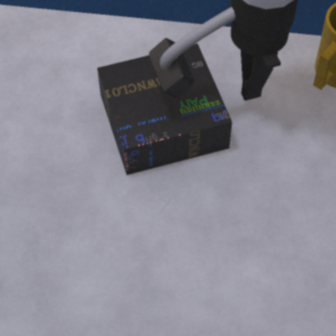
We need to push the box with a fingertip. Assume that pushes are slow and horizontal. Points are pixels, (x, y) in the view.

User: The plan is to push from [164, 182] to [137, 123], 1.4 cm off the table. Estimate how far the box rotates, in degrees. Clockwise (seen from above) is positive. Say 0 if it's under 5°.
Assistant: 26
